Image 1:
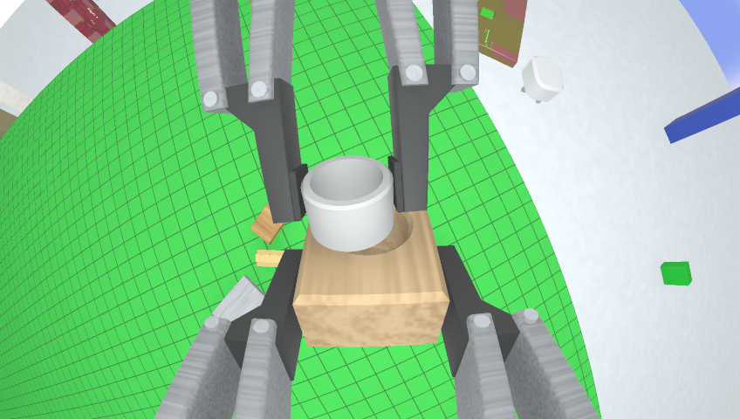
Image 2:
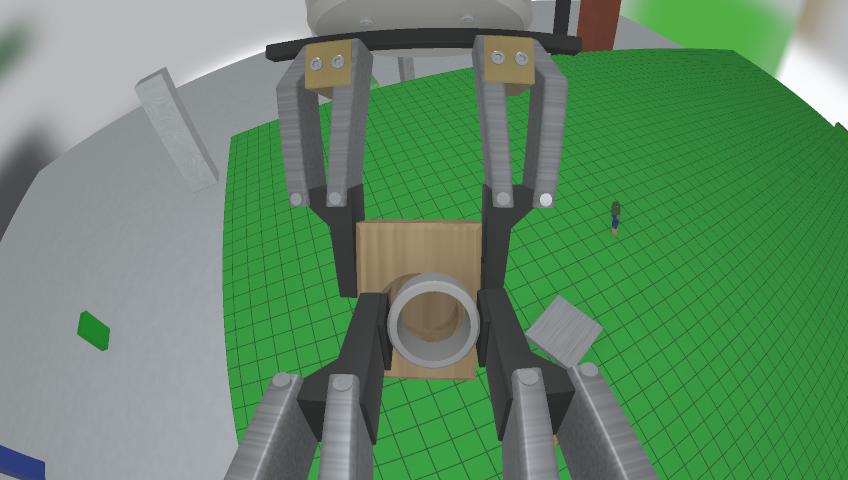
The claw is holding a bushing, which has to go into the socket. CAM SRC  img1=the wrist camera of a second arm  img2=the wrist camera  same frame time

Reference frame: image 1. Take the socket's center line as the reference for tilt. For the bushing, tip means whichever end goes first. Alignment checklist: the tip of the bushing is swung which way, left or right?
right
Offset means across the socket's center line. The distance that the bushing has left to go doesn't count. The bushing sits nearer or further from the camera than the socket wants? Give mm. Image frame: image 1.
Nearer, 3 mm.
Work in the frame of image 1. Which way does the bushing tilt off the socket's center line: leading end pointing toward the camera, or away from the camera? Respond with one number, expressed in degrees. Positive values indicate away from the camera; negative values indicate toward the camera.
2.6
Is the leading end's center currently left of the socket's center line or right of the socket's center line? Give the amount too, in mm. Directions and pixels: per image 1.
left, 5 mm
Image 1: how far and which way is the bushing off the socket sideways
5 mm left
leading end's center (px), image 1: [351, 220]
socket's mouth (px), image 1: [367, 222]
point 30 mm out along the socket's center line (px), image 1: [365, 142]
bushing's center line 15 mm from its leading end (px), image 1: [346, 183]
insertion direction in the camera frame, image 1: [0.01, 0.79, 0.61]
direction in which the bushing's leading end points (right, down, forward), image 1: [0.06, 0.76, 0.64]
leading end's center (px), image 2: [433, 312]
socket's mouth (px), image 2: [418, 316]
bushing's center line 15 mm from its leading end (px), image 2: [433, 325]
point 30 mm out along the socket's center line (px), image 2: [410, 351]
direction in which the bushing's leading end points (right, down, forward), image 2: [0.02, -0.06, 1.00]
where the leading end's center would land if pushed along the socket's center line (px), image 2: [433, 309]
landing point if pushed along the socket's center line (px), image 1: [352, 228]
